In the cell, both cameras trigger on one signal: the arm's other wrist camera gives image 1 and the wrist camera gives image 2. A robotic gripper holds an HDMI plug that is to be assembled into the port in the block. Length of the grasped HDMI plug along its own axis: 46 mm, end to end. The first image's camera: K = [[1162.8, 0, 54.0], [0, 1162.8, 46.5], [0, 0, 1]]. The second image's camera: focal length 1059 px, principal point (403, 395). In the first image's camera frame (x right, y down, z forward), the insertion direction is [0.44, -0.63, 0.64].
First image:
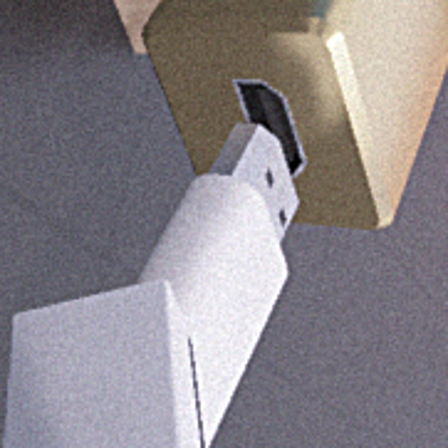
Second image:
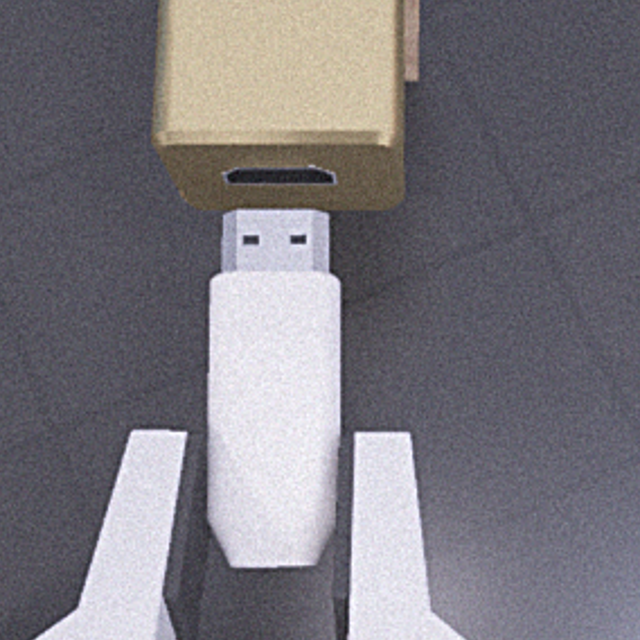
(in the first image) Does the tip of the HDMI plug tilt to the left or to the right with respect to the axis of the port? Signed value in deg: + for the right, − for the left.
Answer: 1
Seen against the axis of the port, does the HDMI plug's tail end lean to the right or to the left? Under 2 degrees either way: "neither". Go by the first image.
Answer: neither
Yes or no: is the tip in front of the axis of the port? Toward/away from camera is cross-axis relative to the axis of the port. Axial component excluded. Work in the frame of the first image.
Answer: yes
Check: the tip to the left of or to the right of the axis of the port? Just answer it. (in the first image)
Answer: right
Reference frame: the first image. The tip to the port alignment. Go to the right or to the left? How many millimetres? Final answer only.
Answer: left, 2 mm
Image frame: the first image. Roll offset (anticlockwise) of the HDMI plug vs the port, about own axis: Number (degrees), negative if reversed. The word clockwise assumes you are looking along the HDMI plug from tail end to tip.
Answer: -2
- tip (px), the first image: (271, 168)
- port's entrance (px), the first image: (272, 129)
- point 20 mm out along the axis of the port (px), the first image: (211, 256)
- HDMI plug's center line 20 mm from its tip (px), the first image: (201, 305)
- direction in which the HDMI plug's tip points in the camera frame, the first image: [0.47, -0.64, 0.61]
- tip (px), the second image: (276, 214)
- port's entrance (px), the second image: (279, 175)
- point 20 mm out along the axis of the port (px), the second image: (275, 317)
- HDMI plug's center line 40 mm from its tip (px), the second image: (274, 516)
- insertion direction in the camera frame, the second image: [0.00, -0.98, 0.21]
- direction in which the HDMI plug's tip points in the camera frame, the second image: [-0.01, -0.99, 0.17]
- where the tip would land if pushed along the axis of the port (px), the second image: (277, 169)
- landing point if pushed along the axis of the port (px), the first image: (288, 130)
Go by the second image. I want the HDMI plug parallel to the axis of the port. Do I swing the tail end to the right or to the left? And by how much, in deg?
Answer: left, 1 degree
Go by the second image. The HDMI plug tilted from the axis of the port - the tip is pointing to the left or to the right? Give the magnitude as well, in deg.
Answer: left, 1 degree
